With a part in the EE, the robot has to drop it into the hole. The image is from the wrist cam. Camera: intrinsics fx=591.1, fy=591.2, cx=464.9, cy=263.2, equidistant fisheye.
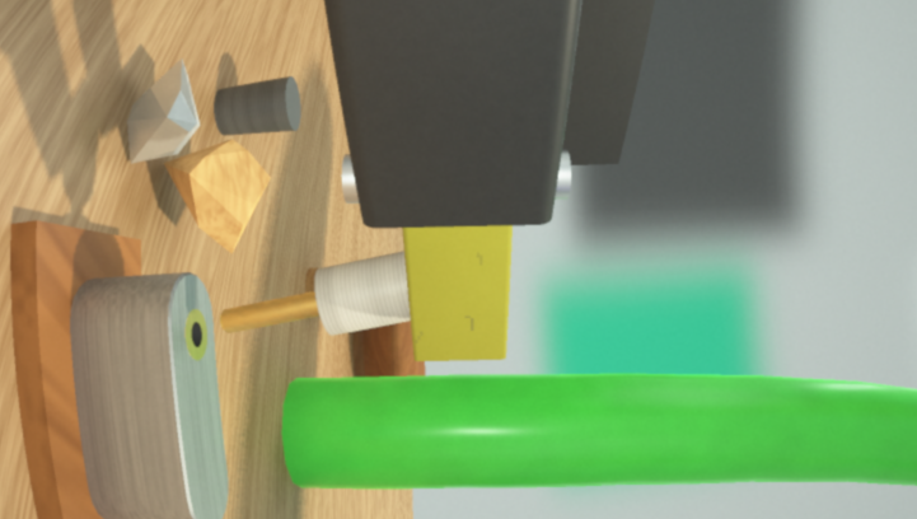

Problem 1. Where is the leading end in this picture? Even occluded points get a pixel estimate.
(223, 321)
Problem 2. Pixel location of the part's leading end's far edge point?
(227, 321)
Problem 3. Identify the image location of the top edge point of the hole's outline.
(196, 321)
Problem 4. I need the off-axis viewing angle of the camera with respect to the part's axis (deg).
65°
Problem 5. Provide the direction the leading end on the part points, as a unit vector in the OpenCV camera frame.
[-0.98, 0.20, 0.02]
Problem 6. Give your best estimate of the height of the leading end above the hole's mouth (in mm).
6 mm
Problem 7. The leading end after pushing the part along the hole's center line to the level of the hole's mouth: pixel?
(190, 323)
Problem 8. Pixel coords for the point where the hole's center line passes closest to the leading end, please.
(229, 333)
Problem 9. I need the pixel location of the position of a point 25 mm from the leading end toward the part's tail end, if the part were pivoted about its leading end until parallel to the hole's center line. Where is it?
(372, 315)
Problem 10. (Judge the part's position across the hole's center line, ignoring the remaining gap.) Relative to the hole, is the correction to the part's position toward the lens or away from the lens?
Away from the lens
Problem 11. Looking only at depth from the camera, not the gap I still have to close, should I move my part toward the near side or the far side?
Toward the far side.
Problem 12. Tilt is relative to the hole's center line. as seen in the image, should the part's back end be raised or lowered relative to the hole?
it should be lowered.
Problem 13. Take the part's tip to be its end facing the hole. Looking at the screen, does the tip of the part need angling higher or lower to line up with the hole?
Higher
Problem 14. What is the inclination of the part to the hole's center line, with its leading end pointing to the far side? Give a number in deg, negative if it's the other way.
2
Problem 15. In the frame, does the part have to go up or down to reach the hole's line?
It has to go down in the frame.
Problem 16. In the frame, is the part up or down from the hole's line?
It's up from the line in the frame.
